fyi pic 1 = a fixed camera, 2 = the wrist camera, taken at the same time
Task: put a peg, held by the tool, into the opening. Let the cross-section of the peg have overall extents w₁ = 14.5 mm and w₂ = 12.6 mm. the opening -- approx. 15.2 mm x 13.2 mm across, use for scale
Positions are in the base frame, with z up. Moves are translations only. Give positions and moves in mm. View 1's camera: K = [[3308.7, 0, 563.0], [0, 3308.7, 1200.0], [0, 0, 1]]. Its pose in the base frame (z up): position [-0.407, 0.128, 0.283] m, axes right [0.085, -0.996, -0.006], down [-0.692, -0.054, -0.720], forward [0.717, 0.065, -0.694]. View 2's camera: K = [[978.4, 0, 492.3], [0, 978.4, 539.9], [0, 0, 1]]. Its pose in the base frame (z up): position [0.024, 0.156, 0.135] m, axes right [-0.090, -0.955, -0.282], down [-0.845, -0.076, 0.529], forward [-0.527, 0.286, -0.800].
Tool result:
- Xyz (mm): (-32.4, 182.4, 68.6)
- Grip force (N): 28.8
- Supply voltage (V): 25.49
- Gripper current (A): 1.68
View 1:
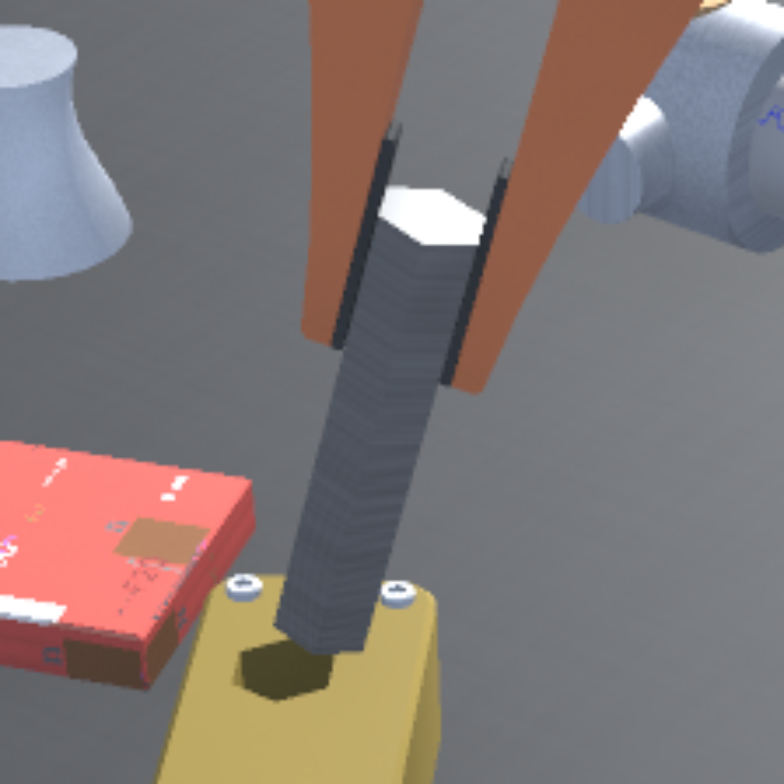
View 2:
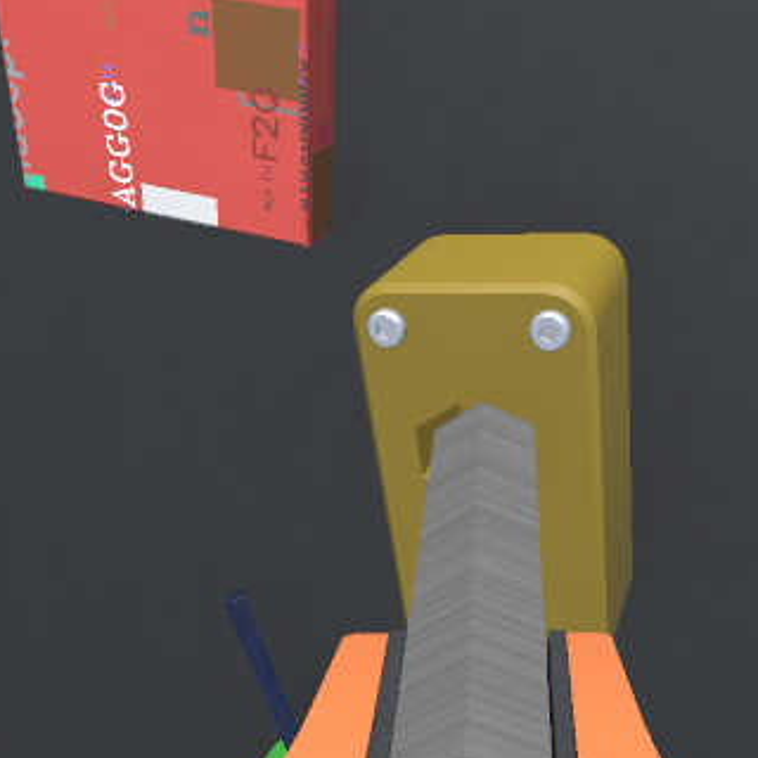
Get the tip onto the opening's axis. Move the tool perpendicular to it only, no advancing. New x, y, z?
(-35.7, 187.6, 68.6)
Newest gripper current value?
1.68 A
